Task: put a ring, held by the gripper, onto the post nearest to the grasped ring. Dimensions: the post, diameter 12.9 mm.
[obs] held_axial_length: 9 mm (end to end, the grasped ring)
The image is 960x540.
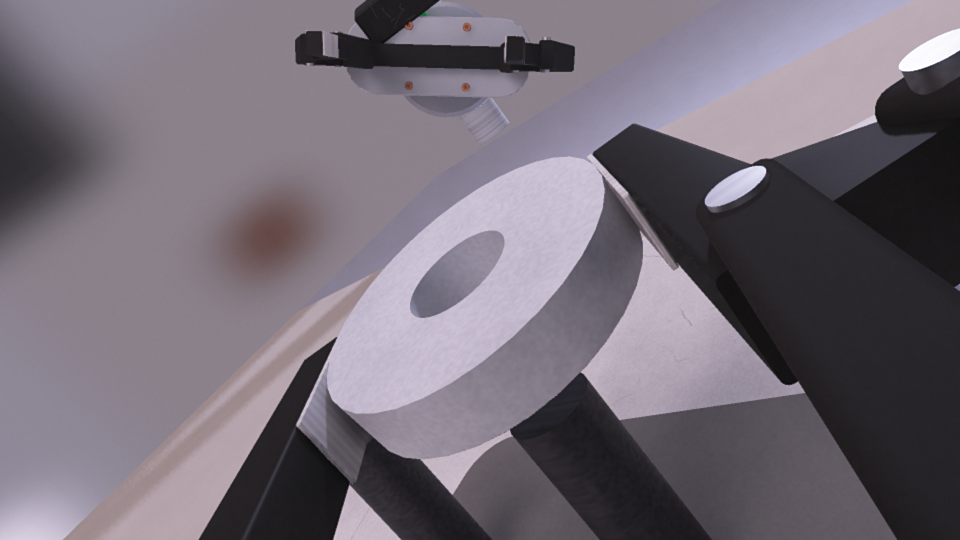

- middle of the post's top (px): (547, 404)
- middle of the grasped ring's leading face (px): (497, 318)
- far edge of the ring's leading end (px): (456, 271)
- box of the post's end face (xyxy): [509, 371, 587, 439]
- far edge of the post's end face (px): (535, 388)
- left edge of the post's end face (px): (511, 433)
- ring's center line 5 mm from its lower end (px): (475, 294)
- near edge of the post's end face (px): (561, 422)
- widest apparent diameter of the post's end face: 94 px
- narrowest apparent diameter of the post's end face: 43 px
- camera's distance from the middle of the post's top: 9.7 cm
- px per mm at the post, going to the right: 7.3
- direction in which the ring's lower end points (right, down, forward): [0.60, 0.69, 0.40]
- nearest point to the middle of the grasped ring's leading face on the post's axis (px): (491, 334)
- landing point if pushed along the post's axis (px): (551, 387)
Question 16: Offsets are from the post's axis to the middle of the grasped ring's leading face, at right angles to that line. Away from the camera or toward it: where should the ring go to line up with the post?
Toward it
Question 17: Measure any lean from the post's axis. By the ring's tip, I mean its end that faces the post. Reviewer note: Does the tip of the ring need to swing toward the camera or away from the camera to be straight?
The tip needs to swing 9° toward the camera.
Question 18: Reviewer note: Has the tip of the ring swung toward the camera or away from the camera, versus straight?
The tip has swung 9° away from the camera.
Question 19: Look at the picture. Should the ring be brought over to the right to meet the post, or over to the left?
left
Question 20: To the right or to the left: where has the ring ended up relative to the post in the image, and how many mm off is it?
To the right, 1.9 mm
